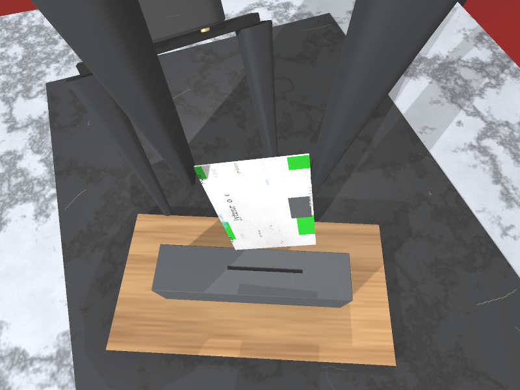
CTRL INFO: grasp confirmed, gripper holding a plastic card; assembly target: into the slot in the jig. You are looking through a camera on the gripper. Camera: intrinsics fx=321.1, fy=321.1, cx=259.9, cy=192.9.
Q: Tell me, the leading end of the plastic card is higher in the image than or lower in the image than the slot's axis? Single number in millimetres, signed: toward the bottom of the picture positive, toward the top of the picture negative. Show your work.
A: Tip at (275, 246), slot at (265, 269)
Gap along the axis ≈ 30.8 mm
Pushed straight in, it lands at (273, 258)
Its miss has a component of 10.7 px toward the top of the picture
Scale that way ≈ 1.33 px/mm
Offset = 10.7 / 1.33 = 8.0 mm
So: -8.0
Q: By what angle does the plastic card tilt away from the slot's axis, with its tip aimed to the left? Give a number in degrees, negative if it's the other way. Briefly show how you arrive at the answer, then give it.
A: Tip at (275, 246)
50 mm back along its center line: (262, 204)
If it were straight, that would be at (278, 218)
The difference has a component of 16.0 px to the left
At about 1.87 px/mm, that's 16.0 / 1.87 = 8.6 mm
Its upper end leans asin(8.6 / 50) = 10° that way, so its tip points to the right
So: -10
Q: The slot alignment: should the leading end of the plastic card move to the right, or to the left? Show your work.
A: Tip at (275, 246), slot at (265, 269)
Gap along the axis ≈ 30.8 mm
Pushed straight in, it lands at (273, 258)
Its miss has a component of 8.4 px to the right
Scale that way ≈ 1.34 px/mm
Offset = 8.4 / 1.34 = 6.3 mm
So: Left
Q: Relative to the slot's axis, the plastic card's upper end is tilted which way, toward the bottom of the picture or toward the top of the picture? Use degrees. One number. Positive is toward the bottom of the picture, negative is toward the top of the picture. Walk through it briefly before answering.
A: Tip at (275, 246)
50 mm back along its center line: (262, 204)
If it were straight, that would be at (278, 218)
The difference has a component of 15.4 px toward the top of the picture
At about 1.72 px/mm, that's 15.4 / 1.72 = 9.0 mm
Its upper end leans asin(9.0 / 50) = 10° that way, so its tip points toward the bottom of the picture
So: -10
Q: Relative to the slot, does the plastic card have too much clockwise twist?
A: No.
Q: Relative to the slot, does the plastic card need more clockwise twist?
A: Yes.
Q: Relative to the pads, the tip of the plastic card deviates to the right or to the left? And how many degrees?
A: 10° right
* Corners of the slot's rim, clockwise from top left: (227, 265), (302, 269), (302, 273), (227, 269)
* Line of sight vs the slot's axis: 13°
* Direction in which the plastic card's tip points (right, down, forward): [0.17, 0.59, 0.79]
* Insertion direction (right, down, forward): [0.00, 0.44, 0.90]
